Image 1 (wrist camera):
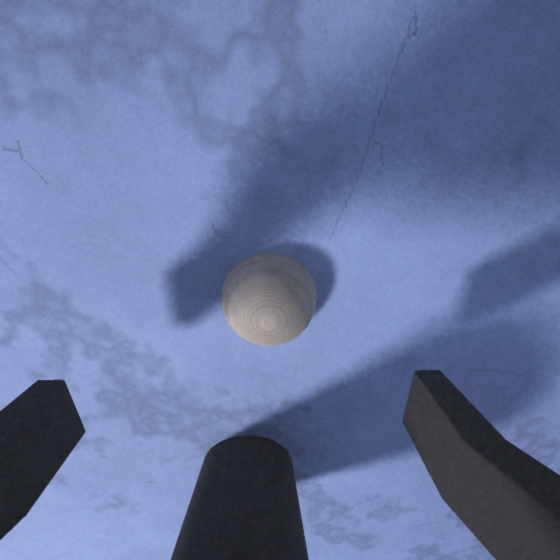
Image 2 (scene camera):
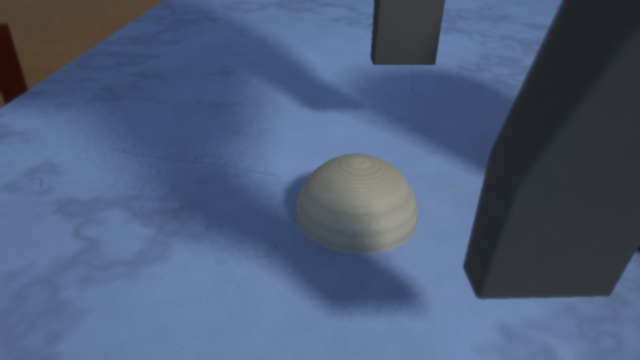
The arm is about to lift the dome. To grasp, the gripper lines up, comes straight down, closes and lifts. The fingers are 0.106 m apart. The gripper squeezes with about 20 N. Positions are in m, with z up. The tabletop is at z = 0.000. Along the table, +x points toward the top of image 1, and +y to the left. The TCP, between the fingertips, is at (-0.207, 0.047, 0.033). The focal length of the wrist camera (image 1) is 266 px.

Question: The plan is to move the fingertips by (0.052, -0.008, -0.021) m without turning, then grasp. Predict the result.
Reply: The fingers miss it, and close on air.
